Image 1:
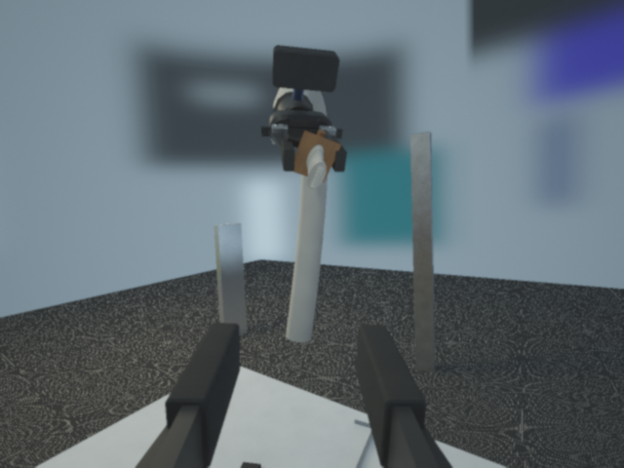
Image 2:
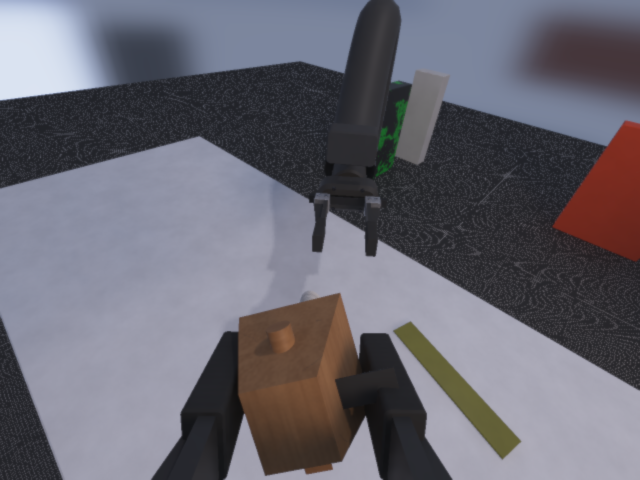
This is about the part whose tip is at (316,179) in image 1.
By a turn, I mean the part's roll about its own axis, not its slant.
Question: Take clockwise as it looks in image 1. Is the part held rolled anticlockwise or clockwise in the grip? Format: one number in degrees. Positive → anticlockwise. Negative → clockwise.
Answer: -17
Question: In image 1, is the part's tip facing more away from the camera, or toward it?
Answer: toward
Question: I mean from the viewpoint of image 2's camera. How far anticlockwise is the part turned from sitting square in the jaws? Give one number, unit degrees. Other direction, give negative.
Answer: 17
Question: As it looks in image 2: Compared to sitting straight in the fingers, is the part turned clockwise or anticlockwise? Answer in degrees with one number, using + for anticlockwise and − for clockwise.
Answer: 17
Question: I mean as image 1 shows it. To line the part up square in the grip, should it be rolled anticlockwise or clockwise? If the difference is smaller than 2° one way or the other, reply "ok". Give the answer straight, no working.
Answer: anticlockwise
